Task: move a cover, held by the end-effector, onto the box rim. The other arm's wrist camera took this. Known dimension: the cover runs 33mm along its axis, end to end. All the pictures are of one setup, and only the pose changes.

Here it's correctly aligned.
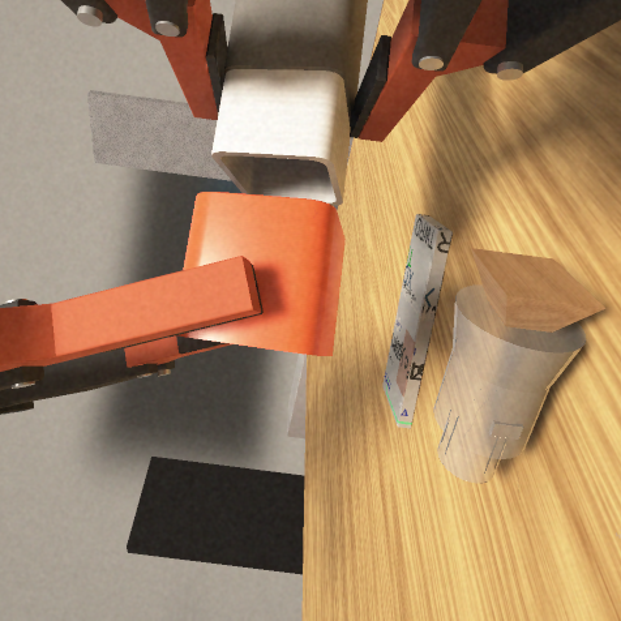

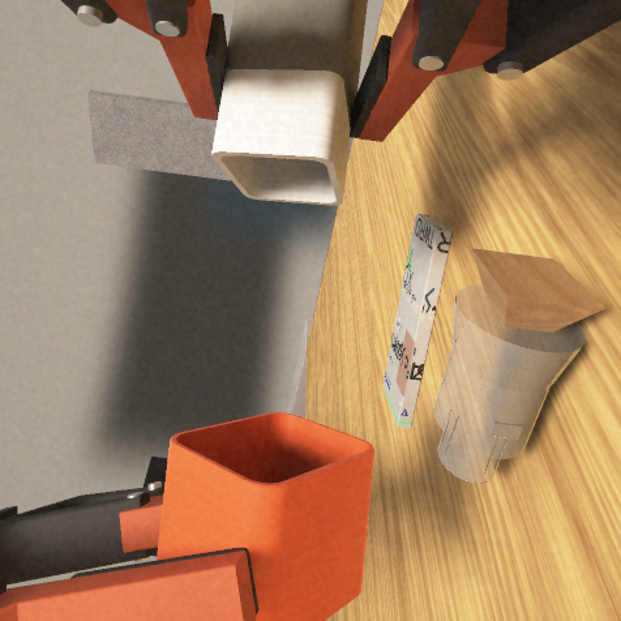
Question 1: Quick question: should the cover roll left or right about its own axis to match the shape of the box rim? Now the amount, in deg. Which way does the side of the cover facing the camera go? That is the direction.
29° right
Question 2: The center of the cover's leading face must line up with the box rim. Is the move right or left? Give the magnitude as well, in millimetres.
7.0 mm left
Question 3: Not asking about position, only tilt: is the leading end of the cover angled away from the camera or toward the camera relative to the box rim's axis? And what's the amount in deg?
9° toward
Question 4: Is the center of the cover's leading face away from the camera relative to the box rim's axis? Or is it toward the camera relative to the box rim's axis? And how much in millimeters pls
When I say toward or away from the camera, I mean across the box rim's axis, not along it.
1.3 mm toward
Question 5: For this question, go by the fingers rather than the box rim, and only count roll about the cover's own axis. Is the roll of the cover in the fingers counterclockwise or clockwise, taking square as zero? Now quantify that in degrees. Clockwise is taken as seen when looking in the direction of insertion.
29° counterclockwise
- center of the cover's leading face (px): (275, 441)

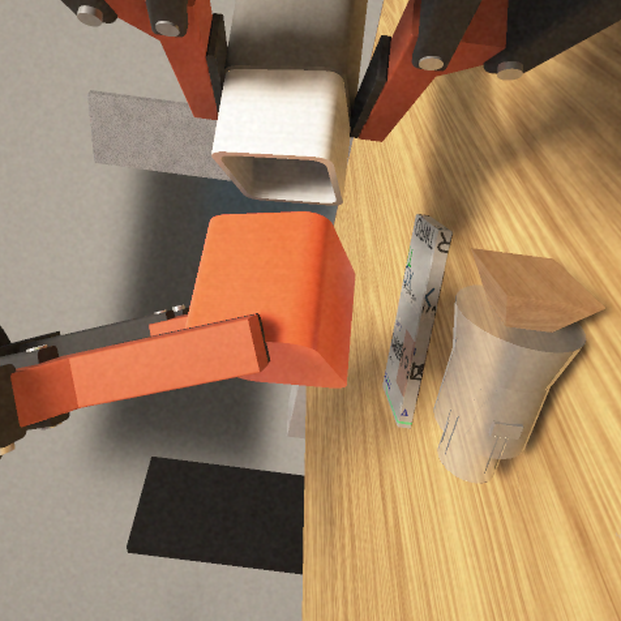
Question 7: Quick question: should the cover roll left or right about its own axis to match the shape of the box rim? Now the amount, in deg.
9° right
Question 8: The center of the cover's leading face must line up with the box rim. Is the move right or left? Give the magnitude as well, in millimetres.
3.7 mm left
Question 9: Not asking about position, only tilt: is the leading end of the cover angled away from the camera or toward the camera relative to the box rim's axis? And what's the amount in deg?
15° away
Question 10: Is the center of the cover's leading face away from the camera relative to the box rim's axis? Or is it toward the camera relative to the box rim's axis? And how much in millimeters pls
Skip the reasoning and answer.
13.3 mm away
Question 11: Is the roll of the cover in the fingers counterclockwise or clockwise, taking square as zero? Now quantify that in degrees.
8° counterclockwise
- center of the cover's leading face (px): (286, 250)

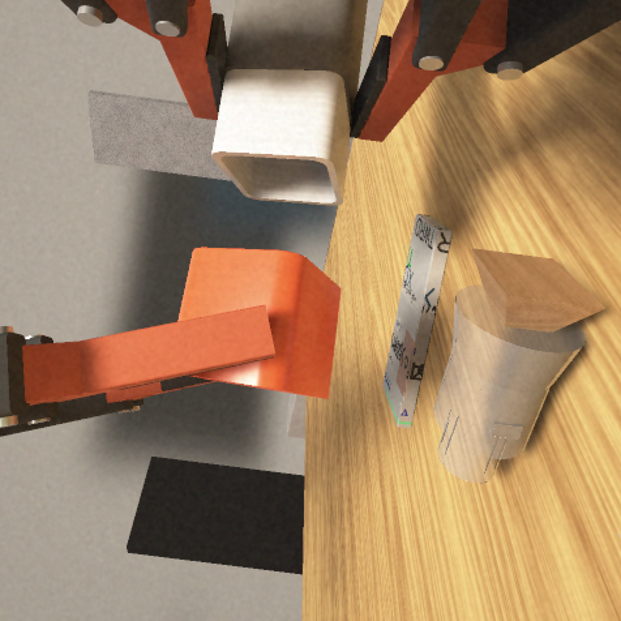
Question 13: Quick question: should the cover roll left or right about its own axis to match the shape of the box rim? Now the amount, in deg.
12° right
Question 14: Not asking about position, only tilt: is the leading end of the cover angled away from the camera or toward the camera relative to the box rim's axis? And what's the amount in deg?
5° away
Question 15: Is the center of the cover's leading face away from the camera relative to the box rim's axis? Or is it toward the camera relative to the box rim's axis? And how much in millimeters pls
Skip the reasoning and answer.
19.0 mm away
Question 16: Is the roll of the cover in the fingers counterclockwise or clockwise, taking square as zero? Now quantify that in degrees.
23° counterclockwise
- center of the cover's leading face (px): (271, 270)

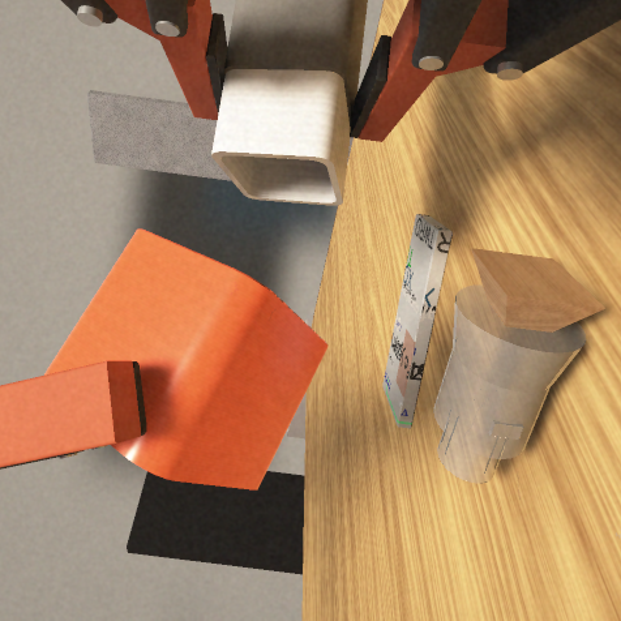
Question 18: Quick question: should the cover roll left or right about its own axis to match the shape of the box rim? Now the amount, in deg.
15° right
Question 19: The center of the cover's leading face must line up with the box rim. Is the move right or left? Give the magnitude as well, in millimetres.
6.5 mm right
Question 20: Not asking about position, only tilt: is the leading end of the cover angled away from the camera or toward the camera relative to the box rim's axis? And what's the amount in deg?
3° away
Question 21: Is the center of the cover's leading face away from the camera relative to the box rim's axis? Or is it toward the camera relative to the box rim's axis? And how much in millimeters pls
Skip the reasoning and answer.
22.1 mm toward
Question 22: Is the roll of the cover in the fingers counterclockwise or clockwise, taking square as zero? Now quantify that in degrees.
15° counterclockwise
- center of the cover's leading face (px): (238, 291)

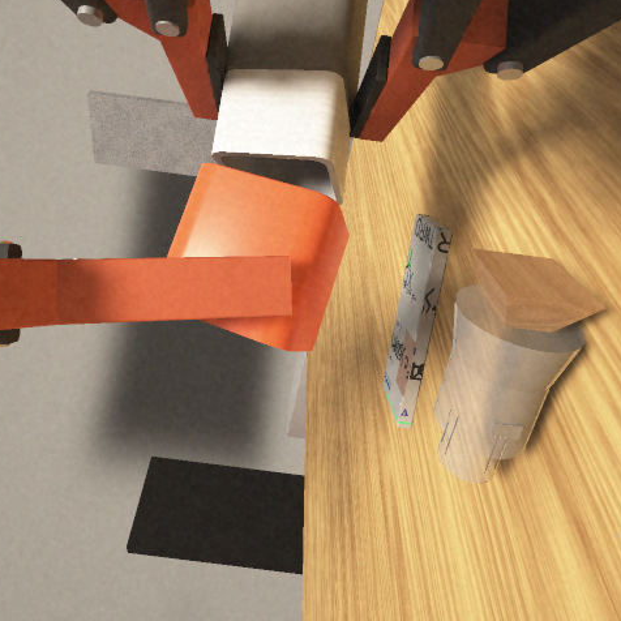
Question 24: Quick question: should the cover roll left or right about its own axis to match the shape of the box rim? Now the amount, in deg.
0°
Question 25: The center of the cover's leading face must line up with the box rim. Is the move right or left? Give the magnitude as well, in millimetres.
0.6 mm left
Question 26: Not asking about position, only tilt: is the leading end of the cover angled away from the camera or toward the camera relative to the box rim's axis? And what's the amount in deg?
4° toward
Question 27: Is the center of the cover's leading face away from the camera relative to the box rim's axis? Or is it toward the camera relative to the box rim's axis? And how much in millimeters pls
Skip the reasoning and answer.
5.1 mm toward
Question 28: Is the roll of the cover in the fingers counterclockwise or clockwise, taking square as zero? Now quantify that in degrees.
22° counterclockwise
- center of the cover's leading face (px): (282, 203)

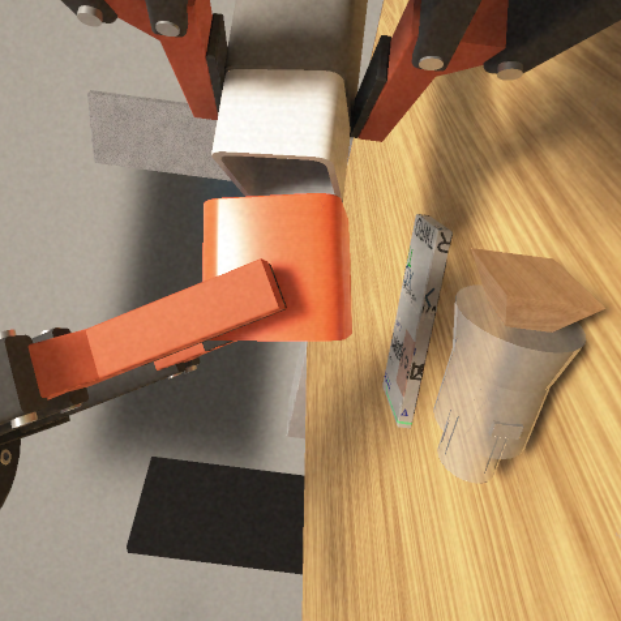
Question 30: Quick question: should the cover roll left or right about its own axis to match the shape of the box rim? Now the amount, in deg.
0°
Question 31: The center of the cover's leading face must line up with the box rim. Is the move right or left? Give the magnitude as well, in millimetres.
1.2 mm left
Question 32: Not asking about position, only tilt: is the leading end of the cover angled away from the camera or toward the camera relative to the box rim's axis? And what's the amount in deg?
3° toward
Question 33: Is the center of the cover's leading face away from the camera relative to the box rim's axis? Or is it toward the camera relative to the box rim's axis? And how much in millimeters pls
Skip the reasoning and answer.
3.9 mm away
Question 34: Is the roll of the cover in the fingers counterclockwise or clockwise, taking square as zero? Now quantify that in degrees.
0°
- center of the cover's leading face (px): (282, 212)

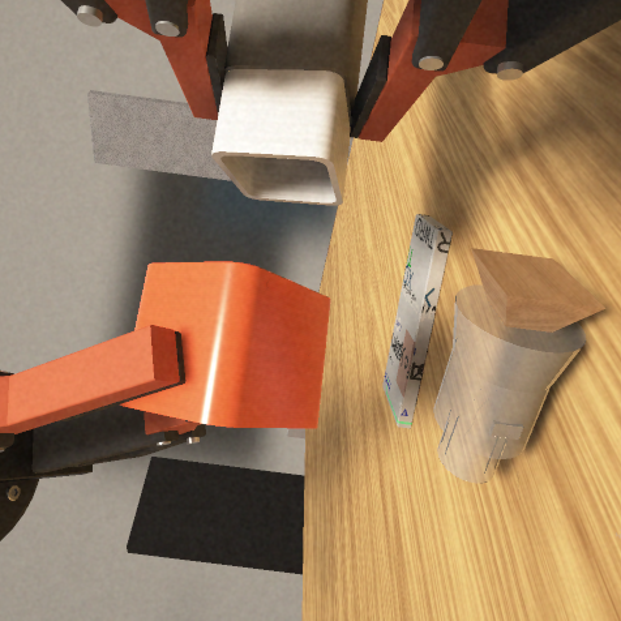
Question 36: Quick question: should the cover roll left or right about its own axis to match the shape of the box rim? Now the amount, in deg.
22° right
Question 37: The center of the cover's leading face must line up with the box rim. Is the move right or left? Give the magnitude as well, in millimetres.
6.3 mm right
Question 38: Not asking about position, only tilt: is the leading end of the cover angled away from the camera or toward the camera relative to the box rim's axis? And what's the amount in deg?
4° away
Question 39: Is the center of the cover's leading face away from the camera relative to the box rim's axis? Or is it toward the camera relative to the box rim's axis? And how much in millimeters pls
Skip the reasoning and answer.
2.2 mm away
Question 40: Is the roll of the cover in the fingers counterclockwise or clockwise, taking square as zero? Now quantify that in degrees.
3° counterclockwise
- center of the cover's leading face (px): (243, 282)
